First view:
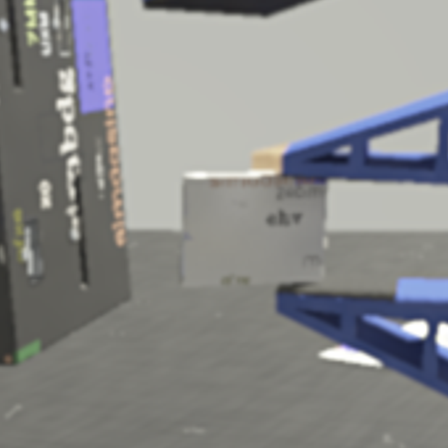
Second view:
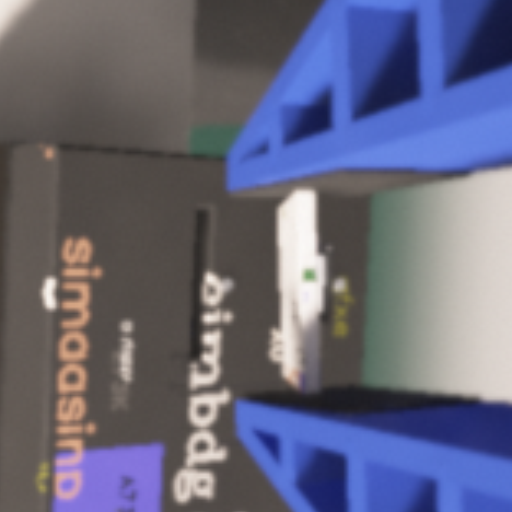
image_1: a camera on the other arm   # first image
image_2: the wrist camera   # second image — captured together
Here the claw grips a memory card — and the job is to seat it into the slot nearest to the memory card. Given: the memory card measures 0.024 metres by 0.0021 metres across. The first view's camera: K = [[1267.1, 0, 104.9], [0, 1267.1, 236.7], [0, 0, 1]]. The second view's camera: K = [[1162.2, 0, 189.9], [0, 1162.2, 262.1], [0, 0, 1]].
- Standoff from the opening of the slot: 23 mm

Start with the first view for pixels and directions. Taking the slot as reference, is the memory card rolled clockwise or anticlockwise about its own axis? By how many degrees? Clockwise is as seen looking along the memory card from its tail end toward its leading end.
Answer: Anticlockwise, 3°
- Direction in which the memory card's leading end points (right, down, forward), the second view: [0.01, 0.03, 1.00]
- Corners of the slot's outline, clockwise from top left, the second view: (198, 208), (212, 209), (205, 359), (192, 360)
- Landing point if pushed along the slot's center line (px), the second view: (199, 280)
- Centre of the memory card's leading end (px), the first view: (182, 231)
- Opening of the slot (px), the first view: (80, 231)
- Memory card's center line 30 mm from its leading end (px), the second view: (307, 292)
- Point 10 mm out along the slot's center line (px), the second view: (238, 289)
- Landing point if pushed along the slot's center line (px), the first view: (82, 234)
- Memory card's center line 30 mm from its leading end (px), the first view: (315, 226)

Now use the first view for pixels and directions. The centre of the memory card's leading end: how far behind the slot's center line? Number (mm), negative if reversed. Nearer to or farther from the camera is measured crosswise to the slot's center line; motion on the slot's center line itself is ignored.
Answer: 1

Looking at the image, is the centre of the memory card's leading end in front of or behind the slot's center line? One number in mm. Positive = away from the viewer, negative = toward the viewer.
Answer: 1
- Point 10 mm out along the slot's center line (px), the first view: (123, 230)
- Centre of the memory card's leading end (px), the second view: (288, 292)

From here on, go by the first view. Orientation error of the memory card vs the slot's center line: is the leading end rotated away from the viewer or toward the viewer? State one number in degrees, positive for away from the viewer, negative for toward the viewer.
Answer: -34

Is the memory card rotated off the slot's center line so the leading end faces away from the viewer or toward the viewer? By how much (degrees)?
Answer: Toward, 34°
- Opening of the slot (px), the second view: (202, 284)
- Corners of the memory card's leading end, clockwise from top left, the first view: (182, 174), (185, 176), (182, 287), (180, 285)
